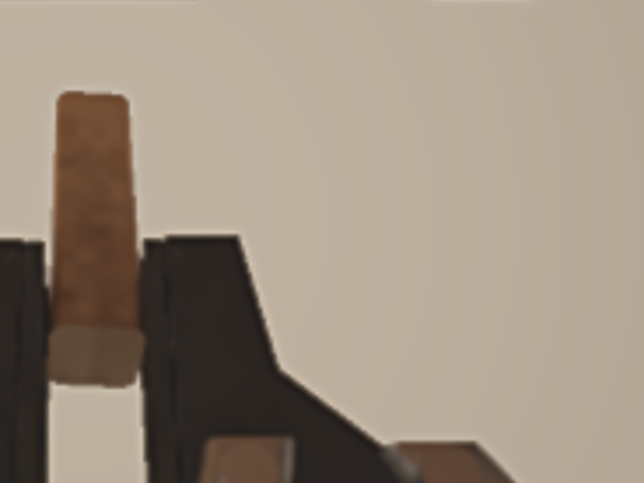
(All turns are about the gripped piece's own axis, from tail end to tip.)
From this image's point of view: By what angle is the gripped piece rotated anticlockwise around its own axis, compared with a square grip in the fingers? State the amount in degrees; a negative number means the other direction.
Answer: -6
